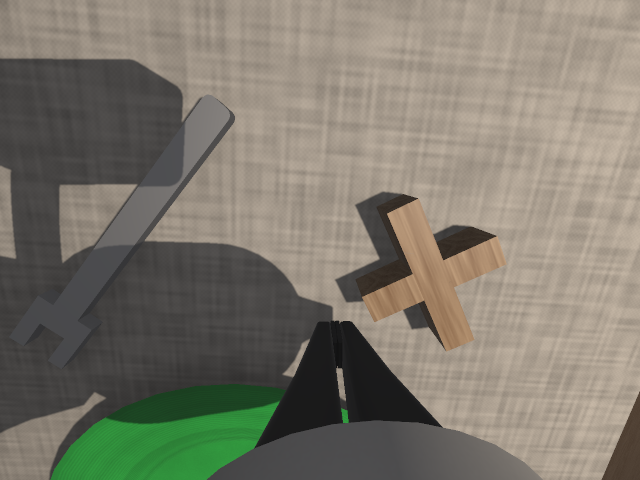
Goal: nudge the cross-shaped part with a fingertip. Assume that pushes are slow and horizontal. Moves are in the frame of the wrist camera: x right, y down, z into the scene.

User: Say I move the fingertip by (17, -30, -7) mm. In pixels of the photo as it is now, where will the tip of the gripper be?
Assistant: (371, 275)

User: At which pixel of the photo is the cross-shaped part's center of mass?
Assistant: (424, 272)

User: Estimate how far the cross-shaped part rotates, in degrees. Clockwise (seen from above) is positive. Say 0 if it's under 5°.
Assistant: 25

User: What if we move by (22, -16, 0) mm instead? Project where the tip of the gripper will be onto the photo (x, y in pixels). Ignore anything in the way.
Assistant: (377, 301)

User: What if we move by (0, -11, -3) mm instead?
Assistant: (335, 312)

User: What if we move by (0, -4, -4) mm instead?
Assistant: (335, 327)

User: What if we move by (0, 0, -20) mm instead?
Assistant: (337, 347)
